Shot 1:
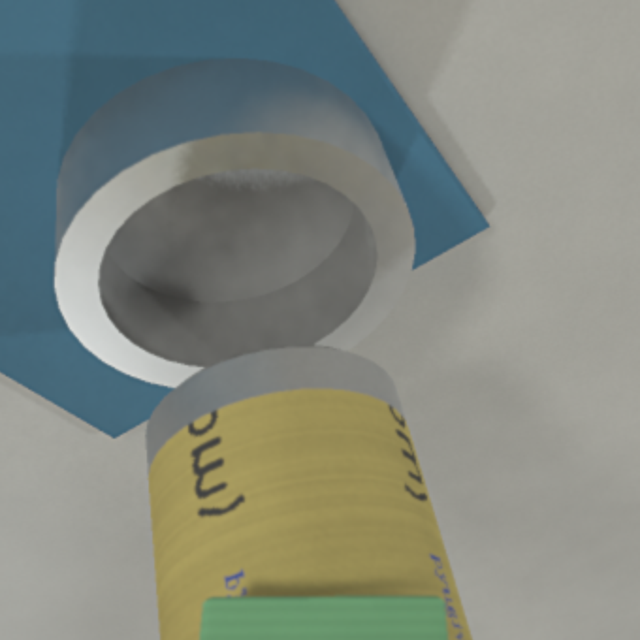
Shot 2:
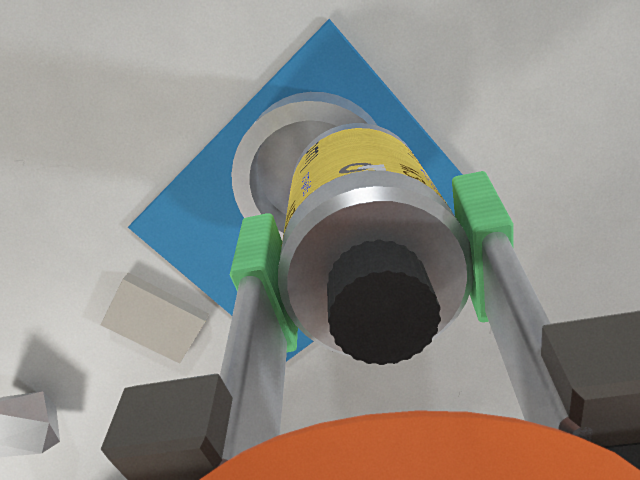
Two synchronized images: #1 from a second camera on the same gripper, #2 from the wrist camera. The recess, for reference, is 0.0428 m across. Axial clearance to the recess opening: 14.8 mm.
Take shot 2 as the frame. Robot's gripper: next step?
Swing the held bottle's back end 3° left, pivoting on its leading end. Shift the held bottle 14.1 mm left and 6.1 mm farther from the camera. Then slide it straight in.
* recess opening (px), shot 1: (241, 279)
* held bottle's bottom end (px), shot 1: (272, 413)
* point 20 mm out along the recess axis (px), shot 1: (261, 381)
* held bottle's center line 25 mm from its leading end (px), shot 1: (301, 568)
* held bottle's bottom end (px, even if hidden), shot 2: (355, 185)
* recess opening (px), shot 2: (311, 183)
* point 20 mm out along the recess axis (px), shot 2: (307, 205)
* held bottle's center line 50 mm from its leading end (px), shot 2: (371, 261)
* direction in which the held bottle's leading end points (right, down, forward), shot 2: [0.00, -0.42, 0.91]
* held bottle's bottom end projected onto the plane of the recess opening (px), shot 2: (355, 170)
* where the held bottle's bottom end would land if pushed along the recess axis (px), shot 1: (258, 340)
